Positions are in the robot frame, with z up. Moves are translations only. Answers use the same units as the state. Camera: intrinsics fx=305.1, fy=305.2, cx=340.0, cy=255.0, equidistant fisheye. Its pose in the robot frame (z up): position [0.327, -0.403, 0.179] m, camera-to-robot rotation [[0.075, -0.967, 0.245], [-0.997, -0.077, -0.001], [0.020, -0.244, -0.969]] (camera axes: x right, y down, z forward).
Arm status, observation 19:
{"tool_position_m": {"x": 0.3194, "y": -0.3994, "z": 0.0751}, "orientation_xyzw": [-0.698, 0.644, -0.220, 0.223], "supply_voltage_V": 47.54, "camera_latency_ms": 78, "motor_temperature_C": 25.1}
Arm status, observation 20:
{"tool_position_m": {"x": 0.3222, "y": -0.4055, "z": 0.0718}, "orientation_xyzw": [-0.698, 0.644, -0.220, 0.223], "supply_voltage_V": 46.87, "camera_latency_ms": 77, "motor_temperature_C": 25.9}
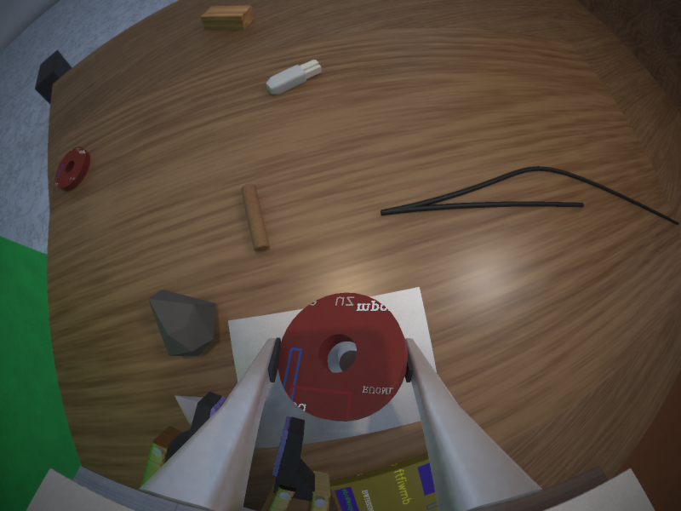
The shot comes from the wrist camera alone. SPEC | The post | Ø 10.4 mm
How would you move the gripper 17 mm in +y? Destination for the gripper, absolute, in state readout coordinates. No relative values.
{"x": 0.3222, "y": -0.3885, "z": 0.0718}
